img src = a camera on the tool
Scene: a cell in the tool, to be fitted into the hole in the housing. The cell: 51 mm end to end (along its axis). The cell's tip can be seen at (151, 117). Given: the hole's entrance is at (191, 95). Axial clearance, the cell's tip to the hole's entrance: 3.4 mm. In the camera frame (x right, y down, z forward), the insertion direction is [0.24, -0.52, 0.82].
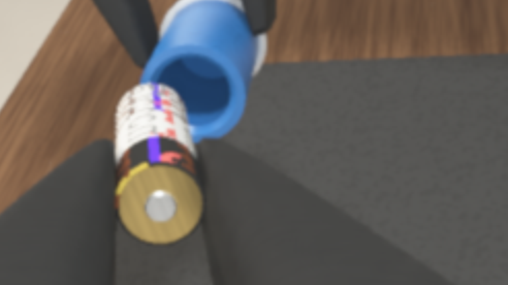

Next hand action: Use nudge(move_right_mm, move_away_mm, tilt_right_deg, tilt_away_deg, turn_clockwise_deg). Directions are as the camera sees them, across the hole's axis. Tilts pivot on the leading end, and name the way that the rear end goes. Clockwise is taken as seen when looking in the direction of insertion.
nudge(5.9, -6.7, -9, 15, 0)
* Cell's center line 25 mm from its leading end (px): (155, 154)
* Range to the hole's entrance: 18.5 cm
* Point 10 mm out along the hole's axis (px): (183, 116)
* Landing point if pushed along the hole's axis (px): (154, 110)
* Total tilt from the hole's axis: 17°
